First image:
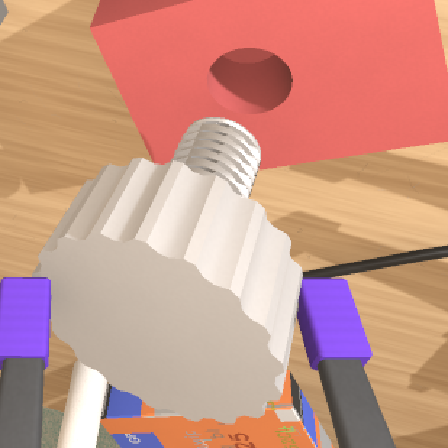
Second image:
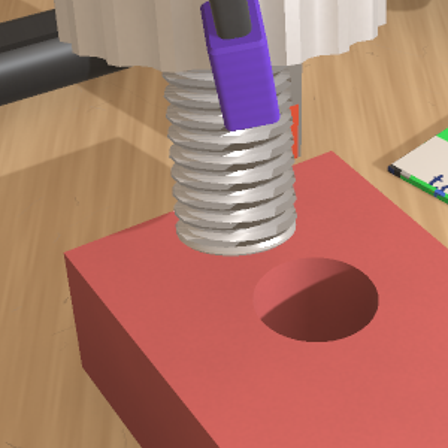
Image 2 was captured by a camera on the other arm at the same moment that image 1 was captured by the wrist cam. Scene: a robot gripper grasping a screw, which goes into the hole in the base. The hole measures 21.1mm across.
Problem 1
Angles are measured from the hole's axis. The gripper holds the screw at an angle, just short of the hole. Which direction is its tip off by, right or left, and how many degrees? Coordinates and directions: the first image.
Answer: Right, 13.6 degrees

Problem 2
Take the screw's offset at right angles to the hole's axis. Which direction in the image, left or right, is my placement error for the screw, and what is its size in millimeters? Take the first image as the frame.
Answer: Left, 6.7 mm

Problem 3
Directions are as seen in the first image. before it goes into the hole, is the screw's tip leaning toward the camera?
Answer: no

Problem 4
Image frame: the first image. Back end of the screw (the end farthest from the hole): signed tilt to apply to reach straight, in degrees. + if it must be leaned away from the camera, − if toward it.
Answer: 2.0°

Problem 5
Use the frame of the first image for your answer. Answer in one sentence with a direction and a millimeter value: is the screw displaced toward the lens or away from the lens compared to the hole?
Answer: It is displaced 11.4 mm away from the lens.

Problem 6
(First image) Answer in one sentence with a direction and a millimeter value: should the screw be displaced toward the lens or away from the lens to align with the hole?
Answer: It should be displaced 11.4 mm toward the lens.
